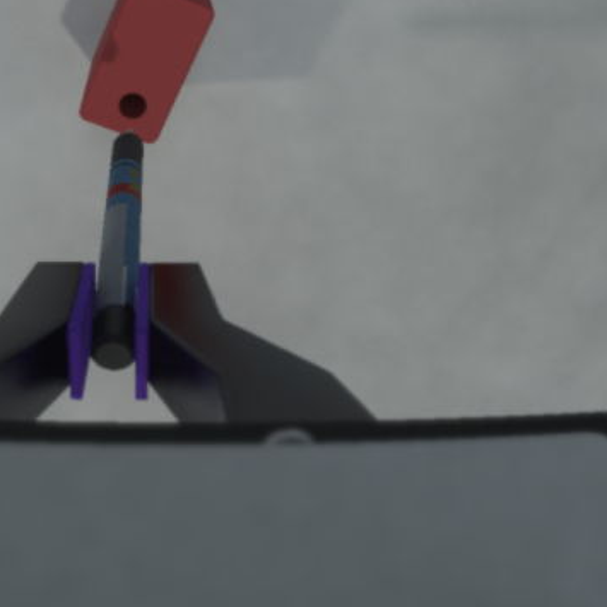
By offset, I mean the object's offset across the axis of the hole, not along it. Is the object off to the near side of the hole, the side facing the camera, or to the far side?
near

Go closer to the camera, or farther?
Farther.
